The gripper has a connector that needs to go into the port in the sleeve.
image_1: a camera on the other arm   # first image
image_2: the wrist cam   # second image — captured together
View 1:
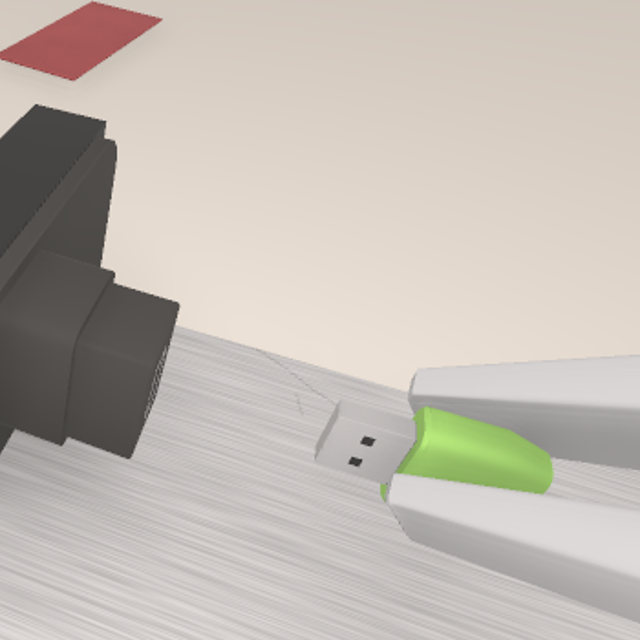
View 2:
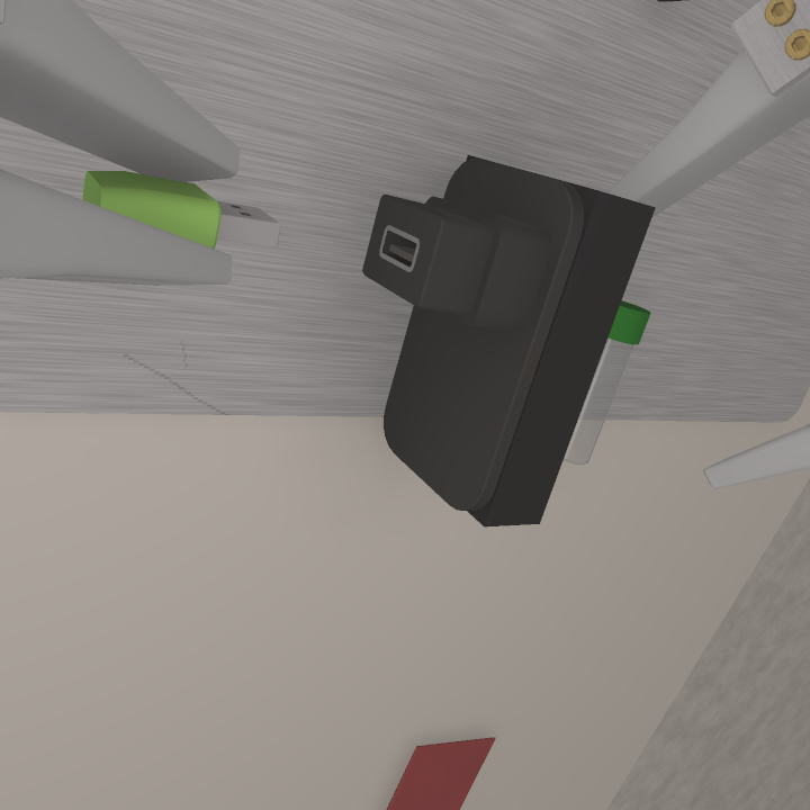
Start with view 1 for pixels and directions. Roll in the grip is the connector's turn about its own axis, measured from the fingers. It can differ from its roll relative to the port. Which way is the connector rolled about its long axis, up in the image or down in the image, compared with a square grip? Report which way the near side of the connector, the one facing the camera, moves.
up
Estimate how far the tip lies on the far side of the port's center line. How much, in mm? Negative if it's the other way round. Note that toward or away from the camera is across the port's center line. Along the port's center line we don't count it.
-1
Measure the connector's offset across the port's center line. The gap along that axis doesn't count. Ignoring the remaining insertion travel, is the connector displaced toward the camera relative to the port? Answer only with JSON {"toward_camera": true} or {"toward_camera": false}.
{"toward_camera": true}
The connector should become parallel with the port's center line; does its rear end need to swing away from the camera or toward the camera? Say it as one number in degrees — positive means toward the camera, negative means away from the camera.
1
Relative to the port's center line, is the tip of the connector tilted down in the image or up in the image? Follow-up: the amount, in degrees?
down, 1 degree
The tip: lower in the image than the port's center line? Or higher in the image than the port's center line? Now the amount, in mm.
higher, 2 mm
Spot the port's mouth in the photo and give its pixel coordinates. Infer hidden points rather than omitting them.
(155, 383)
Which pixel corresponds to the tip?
(326, 431)
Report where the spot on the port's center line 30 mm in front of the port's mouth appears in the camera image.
(325, 440)
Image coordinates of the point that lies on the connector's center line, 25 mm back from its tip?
(486, 480)
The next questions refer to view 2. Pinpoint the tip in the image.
(267, 227)
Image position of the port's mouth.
(398, 248)
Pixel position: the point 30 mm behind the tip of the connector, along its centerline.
(95, 200)
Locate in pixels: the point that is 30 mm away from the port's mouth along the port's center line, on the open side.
(264, 221)
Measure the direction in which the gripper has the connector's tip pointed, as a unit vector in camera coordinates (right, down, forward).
[0.83, 0.02, 0.55]
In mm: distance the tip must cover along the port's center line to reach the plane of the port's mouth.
30 mm
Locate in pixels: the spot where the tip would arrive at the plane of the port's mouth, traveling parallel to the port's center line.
(401, 253)
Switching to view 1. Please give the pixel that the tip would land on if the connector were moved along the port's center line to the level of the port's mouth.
(157, 375)
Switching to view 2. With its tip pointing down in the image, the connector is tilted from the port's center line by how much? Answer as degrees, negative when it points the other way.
-2
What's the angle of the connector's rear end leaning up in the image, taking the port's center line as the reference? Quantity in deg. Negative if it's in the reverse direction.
-2
